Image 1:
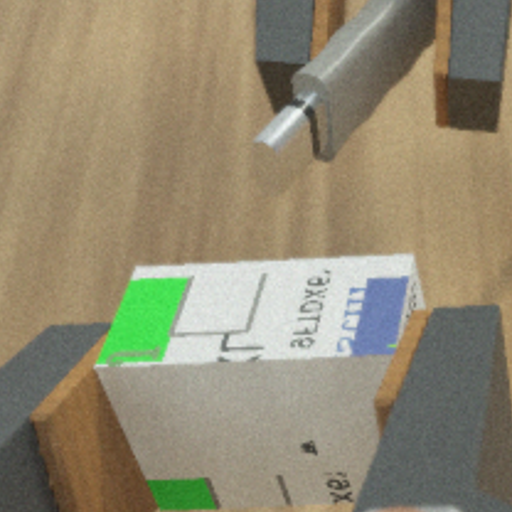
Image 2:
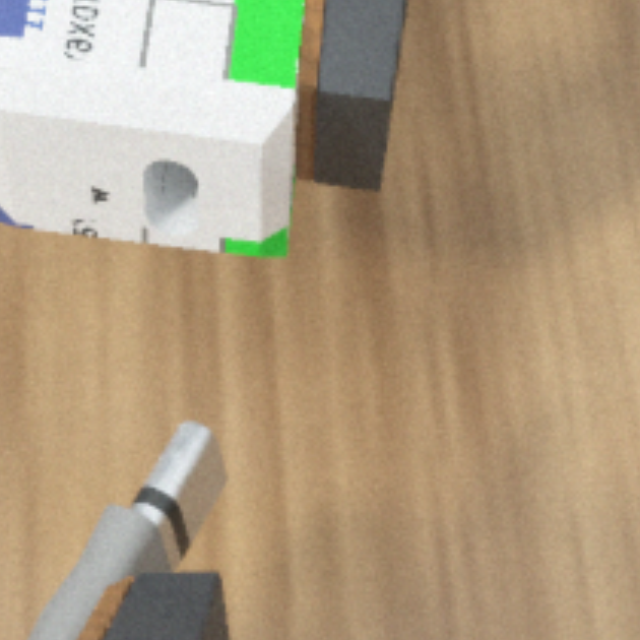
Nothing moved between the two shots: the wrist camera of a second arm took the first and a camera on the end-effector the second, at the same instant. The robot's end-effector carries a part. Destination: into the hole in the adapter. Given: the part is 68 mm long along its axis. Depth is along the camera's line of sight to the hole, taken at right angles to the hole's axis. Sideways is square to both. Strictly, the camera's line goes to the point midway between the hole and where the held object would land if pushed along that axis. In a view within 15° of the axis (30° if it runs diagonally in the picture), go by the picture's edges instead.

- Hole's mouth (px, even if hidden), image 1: [273, 329]
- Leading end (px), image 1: [266, 169]
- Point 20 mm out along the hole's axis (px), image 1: [308, 208]
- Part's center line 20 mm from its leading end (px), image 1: [352, 76]
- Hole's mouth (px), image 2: [171, 198]
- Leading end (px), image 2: [204, 453]
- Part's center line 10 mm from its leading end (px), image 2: [146, 550]
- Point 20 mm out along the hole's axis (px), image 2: [144, 391]
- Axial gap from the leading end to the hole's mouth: 26 mm
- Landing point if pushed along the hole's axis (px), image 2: [235, 196]
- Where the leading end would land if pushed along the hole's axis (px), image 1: [215, 322]
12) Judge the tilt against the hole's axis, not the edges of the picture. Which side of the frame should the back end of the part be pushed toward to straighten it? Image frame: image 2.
Right
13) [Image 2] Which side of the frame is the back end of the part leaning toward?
Left
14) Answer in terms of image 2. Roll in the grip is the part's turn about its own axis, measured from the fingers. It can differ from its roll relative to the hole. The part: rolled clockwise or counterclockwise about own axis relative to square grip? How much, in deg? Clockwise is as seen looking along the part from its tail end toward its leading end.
3 deg clockwise
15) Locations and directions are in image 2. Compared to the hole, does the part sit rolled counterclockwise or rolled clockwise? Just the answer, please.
Counterclockwise
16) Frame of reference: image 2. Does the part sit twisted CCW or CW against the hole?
It sits twisted 9° CCW.
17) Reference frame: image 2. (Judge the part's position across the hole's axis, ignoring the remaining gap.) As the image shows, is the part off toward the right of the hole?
Yes
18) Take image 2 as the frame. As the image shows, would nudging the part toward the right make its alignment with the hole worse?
Yes
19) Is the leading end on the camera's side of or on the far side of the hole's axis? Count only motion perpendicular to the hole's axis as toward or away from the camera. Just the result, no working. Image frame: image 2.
Camera's side
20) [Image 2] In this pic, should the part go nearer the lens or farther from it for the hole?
Farther
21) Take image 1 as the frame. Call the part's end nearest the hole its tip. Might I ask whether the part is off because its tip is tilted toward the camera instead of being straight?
No
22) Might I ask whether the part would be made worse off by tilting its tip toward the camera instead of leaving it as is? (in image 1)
No
